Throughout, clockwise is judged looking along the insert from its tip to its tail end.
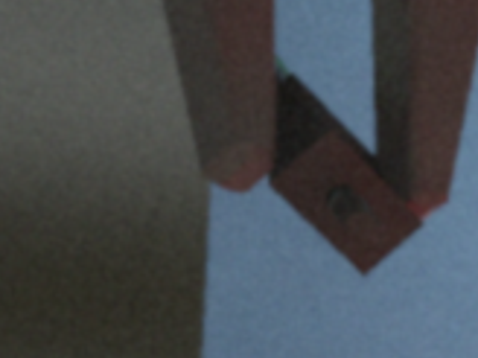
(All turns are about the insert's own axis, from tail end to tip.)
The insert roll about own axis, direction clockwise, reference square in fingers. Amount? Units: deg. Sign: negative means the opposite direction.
28
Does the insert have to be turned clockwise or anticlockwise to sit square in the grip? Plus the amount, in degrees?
28° anticlockwise
